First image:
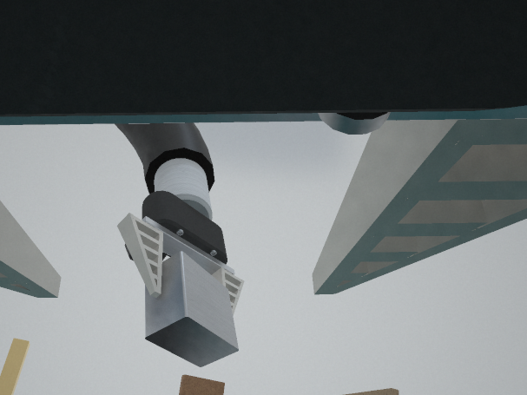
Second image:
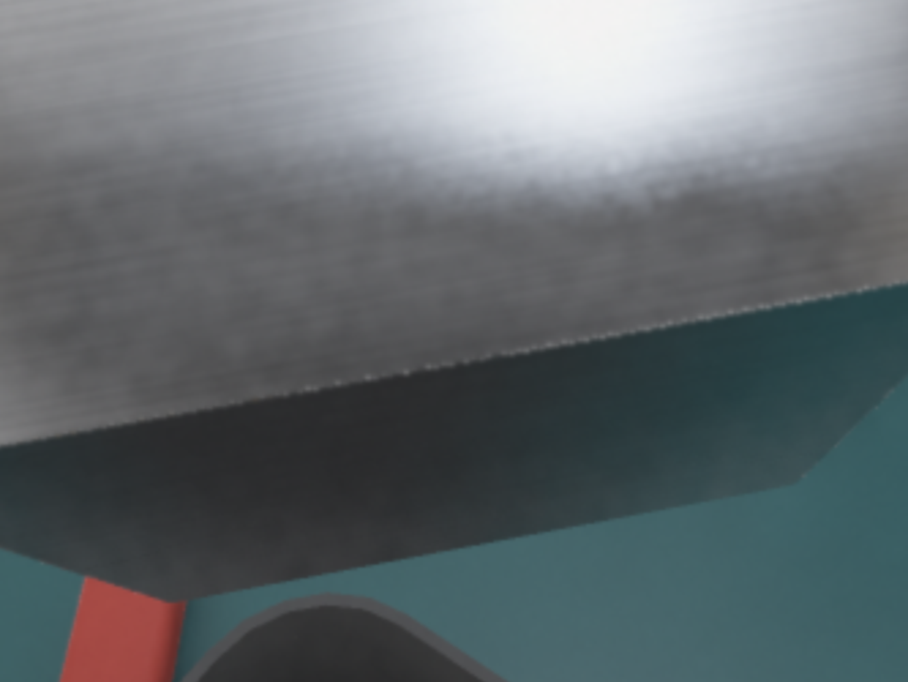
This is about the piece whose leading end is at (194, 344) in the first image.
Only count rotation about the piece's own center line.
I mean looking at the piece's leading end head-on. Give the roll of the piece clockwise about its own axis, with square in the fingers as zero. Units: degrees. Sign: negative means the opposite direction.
10
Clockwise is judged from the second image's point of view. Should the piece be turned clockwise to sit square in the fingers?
yes
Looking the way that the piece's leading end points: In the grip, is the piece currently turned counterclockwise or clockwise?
counterclockwise
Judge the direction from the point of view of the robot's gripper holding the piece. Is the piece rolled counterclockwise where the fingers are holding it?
yes
